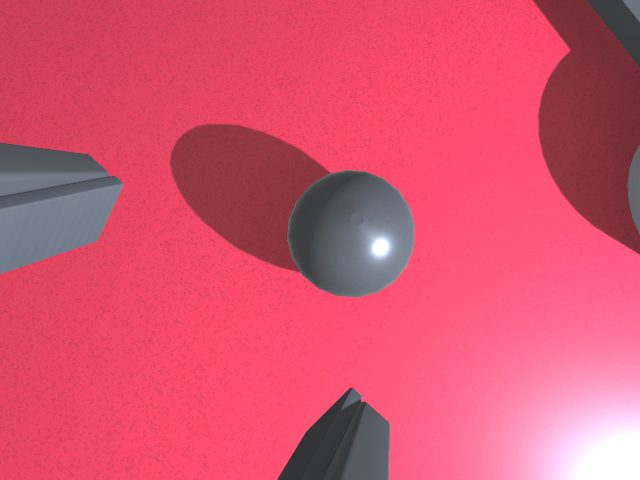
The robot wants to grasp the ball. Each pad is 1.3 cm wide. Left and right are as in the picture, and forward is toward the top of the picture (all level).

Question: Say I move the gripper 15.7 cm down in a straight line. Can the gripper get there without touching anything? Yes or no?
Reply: No
